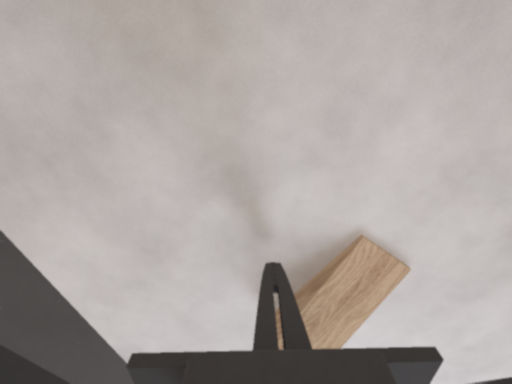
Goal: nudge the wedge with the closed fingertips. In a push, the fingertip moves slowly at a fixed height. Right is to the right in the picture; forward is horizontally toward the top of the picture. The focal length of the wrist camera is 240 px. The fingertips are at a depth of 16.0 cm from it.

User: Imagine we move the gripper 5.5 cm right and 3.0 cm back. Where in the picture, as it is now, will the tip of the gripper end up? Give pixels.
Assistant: [347, 296]

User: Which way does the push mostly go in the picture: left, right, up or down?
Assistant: right

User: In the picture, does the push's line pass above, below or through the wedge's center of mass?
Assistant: Above it

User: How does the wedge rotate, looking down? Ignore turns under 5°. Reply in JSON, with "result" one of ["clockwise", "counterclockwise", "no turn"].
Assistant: {"result": "clockwise"}

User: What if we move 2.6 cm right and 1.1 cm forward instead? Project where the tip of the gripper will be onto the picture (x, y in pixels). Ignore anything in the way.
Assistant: [312, 252]

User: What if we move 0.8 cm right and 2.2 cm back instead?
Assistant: [283, 288]
